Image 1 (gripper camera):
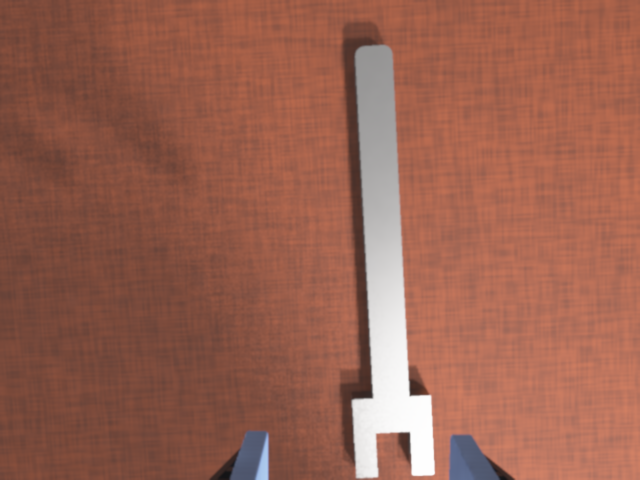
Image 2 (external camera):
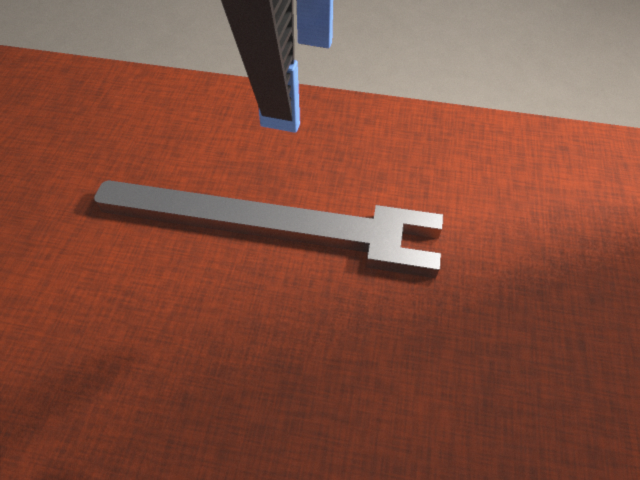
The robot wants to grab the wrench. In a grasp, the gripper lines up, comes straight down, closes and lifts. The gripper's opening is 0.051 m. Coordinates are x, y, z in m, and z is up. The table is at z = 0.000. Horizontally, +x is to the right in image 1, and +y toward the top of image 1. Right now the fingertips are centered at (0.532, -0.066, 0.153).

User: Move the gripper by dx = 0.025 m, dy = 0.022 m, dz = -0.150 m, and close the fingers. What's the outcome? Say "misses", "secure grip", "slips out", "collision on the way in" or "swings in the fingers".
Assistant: secure grip

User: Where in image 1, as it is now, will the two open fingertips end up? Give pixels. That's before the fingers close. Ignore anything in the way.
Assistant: (341, 289) and (427, 290)

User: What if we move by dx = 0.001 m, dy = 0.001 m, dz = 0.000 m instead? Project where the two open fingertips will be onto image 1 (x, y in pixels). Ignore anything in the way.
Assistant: (270, 454) and (451, 457)

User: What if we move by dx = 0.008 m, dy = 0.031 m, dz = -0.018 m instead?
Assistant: (298, 333) and (460, 336)

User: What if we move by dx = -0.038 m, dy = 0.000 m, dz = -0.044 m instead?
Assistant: (180, 395) and (317, 397)

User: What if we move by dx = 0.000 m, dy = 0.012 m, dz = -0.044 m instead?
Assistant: (282, 364) and (419, 366)

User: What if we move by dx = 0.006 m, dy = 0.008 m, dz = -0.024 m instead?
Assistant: (295, 396) and (450, 399)

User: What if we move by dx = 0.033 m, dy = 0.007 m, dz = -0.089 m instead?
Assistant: (361, 343) and (471, 345)
